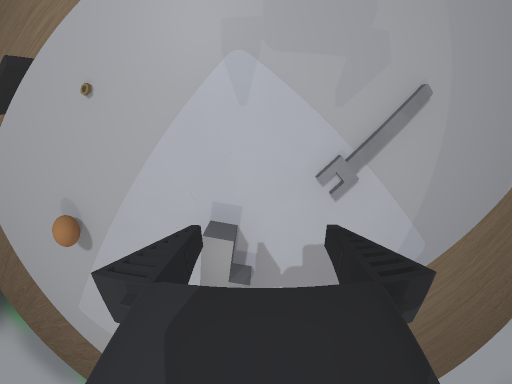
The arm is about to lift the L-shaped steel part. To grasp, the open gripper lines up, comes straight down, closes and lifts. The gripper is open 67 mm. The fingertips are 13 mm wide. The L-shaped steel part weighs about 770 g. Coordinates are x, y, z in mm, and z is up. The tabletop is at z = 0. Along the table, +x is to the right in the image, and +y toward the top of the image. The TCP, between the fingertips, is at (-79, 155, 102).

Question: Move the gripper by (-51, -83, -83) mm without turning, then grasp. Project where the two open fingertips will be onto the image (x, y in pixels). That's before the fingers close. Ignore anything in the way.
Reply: (183, 263) and (245, 266)

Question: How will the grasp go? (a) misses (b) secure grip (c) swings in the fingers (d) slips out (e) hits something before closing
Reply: b

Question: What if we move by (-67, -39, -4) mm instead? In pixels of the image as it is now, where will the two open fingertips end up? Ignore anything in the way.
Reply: (123, 273) and (210, 283)

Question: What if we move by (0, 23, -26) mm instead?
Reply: (209, 182) and (318, 181)

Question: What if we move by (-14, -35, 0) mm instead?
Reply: (187, 283) and (295, 285)

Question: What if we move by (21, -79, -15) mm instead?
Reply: (245, 314) and (330, 311)

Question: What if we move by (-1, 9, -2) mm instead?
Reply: (199, 220) and (324, 219)

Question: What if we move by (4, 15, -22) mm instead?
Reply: (215, 196) and (325, 195)

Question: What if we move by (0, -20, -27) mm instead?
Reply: (214, 242) and (312, 242)

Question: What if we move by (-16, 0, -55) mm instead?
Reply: (199, 201) and (286, 201)
